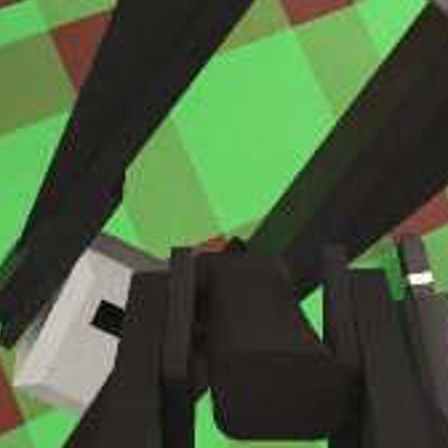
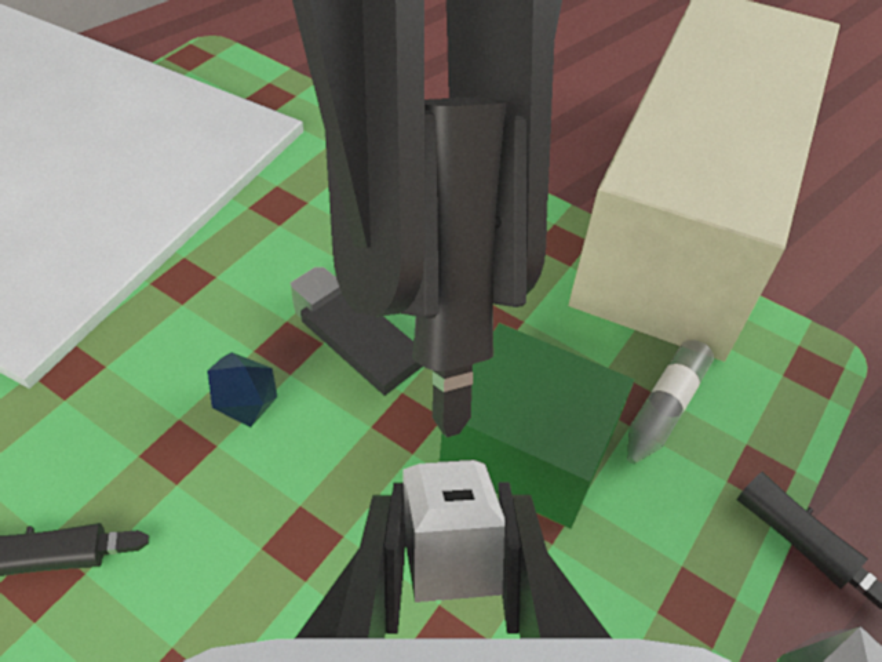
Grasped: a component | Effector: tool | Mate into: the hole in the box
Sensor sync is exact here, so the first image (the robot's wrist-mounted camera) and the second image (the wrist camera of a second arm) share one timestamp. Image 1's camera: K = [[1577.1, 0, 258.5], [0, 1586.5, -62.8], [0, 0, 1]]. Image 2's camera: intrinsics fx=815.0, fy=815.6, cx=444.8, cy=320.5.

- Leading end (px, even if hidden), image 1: (224, 259)
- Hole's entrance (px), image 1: (115, 321)
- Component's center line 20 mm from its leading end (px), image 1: (245, 312)
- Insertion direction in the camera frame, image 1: [-0.12, -0.04, 0.99]
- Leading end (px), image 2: (451, 434)
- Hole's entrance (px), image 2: (458, 495)
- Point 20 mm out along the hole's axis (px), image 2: (462, 383)
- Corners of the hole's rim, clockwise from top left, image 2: (441, 490), (472, 488), (475, 500), (444, 502)
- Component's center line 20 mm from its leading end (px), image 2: (455, 294)
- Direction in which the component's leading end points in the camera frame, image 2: [-0.02, 0.93, 0.37]
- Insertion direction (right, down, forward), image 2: [-0.02, 0.93, 0.37]
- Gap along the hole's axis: 20 mm
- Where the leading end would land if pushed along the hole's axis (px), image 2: (447, 557)
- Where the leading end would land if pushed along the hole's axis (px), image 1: (207, 217)

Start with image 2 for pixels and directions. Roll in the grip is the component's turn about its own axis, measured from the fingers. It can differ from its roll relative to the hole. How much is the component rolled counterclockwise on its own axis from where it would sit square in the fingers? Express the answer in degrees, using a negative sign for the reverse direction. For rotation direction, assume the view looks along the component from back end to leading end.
-4

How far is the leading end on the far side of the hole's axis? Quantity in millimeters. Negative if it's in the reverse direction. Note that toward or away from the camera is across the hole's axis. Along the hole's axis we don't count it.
-16

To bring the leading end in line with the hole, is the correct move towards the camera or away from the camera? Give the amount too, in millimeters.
16 mm away

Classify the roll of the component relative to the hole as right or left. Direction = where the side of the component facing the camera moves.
Right

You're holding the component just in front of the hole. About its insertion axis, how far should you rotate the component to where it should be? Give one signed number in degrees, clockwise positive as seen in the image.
+25°

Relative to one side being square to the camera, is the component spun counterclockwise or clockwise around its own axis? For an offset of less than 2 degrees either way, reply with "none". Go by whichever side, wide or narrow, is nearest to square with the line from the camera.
Counterclockwise
